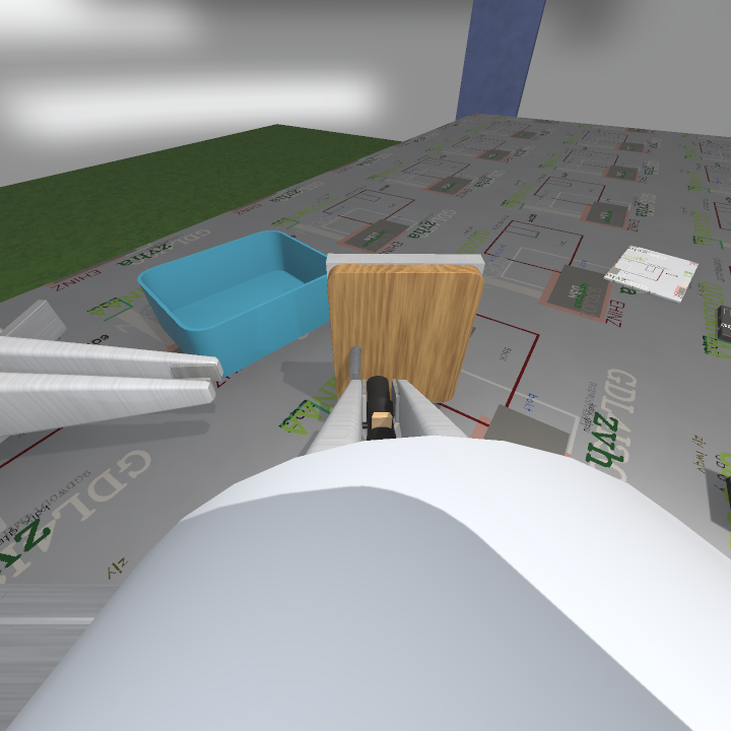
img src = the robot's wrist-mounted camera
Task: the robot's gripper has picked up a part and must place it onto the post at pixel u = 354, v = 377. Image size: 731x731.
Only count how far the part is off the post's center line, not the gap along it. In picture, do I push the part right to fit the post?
No
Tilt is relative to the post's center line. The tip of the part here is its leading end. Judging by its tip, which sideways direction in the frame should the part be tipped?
Right
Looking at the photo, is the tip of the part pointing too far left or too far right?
It's pointing too far left.
